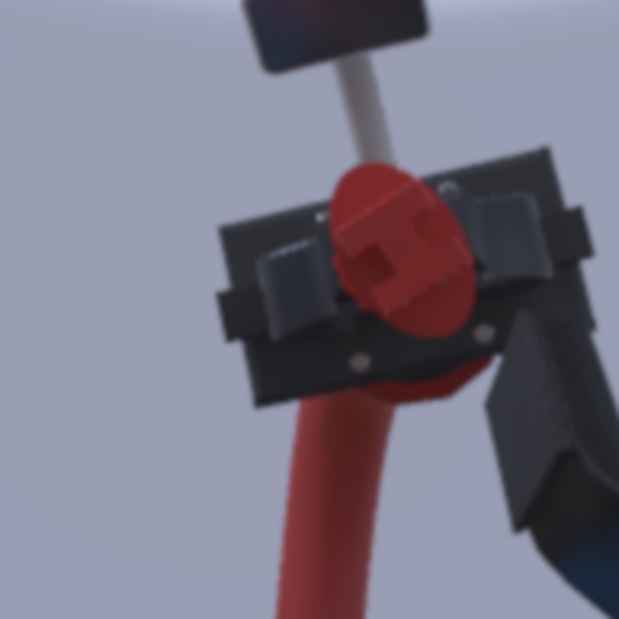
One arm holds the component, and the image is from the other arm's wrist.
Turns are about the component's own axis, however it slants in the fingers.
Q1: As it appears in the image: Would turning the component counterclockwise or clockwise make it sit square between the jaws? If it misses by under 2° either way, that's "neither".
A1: clockwise
